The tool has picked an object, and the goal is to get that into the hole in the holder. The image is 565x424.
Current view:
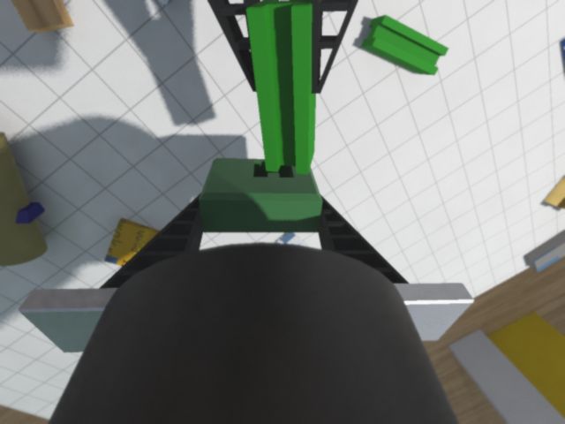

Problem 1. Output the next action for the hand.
Tilt the object's back end 6° right and 9° to the far side, pivoting on its leading end. Turn it 17° counterclockwise, as seen from its back end. Move the object 7 mm left and 14 mm to the far side. Then push it straight in.
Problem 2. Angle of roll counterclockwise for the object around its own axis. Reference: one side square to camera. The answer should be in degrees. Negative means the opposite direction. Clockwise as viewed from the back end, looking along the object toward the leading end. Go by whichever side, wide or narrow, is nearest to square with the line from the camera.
-13
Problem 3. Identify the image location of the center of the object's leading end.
(291, 161)
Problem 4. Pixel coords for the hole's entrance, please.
(273, 168)
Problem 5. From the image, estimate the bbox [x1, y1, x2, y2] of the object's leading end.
[266, 149, 314, 174]
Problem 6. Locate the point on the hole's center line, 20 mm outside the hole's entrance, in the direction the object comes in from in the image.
(274, 120)
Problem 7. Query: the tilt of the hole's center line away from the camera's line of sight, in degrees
65
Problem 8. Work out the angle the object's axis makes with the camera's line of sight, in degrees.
57
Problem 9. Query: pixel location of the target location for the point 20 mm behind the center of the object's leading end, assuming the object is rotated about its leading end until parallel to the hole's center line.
(295, 102)
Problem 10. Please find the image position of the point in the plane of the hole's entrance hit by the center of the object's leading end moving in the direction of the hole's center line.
(289, 185)
